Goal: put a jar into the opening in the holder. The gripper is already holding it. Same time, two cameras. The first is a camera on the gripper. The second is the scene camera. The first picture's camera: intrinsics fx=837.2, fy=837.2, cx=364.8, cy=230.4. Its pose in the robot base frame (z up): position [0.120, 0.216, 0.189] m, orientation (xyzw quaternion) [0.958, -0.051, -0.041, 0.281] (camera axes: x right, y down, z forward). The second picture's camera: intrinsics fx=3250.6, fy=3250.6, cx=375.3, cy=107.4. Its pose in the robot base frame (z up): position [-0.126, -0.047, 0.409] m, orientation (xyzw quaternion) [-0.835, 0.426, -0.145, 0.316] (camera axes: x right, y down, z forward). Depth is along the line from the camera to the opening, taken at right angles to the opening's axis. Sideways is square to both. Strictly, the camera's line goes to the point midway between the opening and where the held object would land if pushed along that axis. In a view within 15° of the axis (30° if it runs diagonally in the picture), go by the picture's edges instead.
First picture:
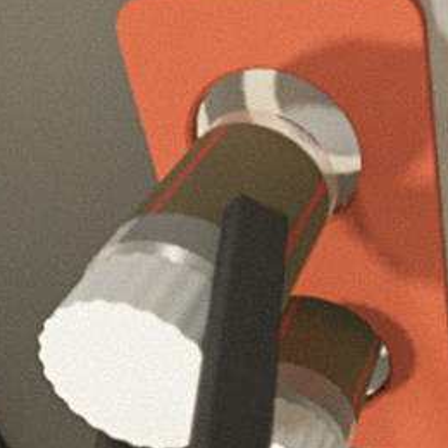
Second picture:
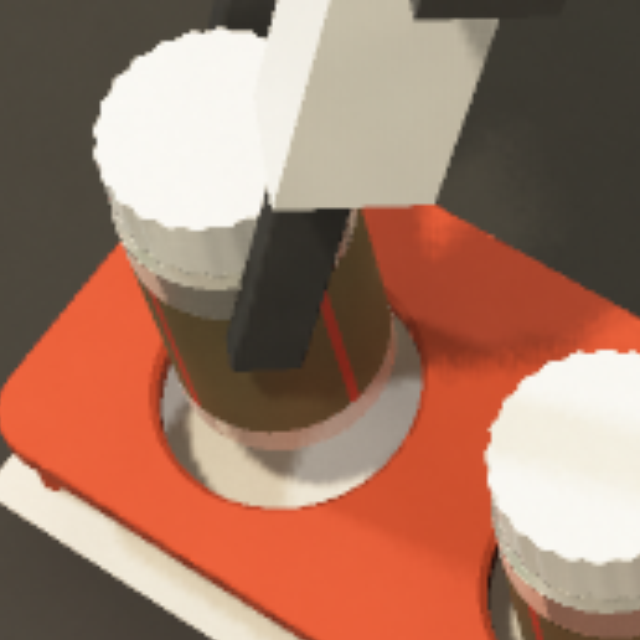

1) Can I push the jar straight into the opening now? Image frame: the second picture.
Yes. It's lined up and straight, so slide it straight in.

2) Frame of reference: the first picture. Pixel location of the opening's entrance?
(273, 154)

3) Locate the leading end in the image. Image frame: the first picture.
(268, 173)

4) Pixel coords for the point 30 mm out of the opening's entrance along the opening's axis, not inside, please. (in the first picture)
(221, 230)

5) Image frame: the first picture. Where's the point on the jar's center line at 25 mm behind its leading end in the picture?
(224, 239)

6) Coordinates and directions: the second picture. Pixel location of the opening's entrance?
(287, 382)

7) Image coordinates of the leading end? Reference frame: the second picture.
(289, 356)

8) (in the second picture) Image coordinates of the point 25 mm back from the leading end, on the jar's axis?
(259, 272)

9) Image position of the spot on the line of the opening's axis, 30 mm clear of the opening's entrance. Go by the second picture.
(252, 283)

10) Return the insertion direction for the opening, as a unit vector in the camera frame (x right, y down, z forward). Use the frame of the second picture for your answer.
[0.14, 0.52, 0.84]

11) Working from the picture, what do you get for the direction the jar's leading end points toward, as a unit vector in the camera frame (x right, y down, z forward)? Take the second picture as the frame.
[0.14, 0.52, 0.84]

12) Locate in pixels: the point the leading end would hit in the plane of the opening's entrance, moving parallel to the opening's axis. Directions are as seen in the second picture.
(296, 378)

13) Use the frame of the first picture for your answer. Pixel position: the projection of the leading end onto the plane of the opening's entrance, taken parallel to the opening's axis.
(278, 158)
